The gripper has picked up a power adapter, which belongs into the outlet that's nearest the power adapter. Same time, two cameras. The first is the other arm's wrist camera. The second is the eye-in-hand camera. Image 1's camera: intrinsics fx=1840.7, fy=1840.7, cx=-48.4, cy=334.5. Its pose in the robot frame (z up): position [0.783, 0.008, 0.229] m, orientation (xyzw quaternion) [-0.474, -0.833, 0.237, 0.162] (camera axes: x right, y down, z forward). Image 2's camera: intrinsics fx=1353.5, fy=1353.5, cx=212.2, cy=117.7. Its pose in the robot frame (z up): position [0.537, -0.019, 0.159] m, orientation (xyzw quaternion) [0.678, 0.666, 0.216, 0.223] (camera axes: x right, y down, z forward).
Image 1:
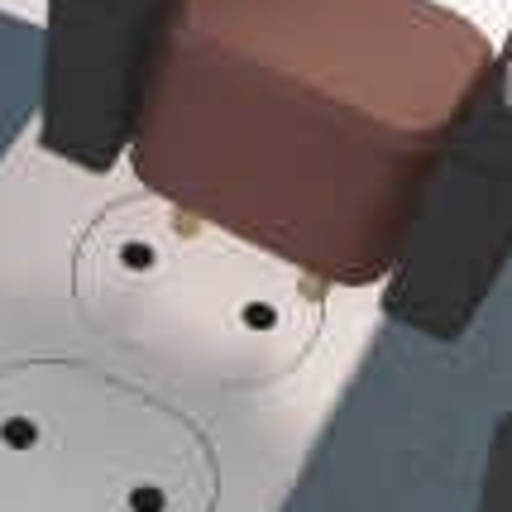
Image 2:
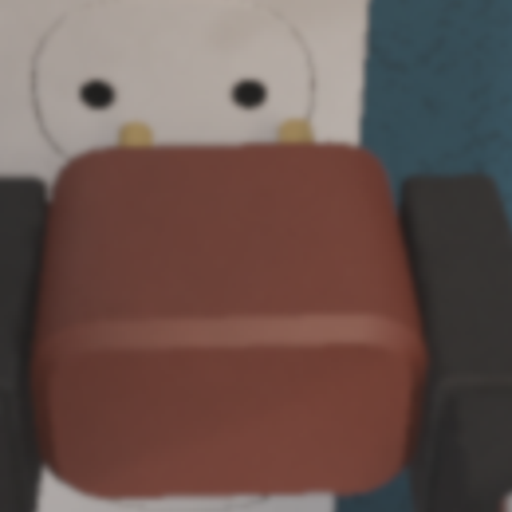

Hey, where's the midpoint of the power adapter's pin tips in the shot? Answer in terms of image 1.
(247, 259)
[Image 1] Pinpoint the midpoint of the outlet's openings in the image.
(198, 285)
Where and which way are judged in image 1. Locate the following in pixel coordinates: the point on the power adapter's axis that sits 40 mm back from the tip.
(321, 60)
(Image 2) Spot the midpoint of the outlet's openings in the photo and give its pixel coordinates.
(173, 94)
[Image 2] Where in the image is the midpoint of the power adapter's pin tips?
(215, 131)
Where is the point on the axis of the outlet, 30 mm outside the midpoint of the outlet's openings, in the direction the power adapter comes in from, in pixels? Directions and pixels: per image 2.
(165, 255)
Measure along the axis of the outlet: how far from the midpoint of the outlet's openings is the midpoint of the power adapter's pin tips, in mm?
9 mm
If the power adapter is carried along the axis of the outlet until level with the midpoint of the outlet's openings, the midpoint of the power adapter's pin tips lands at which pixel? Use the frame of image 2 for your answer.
(215, 87)
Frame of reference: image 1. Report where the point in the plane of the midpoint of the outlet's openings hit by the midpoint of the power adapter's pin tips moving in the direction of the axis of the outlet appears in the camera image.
(235, 297)
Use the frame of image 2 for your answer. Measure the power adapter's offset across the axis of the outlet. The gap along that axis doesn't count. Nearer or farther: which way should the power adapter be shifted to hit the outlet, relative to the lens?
Farther
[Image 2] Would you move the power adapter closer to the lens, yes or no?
No
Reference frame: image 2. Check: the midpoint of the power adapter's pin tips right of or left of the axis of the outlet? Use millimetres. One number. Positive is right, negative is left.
5
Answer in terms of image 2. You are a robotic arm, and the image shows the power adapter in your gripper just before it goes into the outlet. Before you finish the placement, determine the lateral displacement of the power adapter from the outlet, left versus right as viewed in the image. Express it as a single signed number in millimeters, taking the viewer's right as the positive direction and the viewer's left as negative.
+5 mm
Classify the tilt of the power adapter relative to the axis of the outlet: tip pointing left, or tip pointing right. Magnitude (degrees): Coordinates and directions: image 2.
Left, 2°
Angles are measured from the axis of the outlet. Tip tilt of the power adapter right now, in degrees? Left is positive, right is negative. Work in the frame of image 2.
+2°
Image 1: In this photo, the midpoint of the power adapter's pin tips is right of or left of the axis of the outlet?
Right
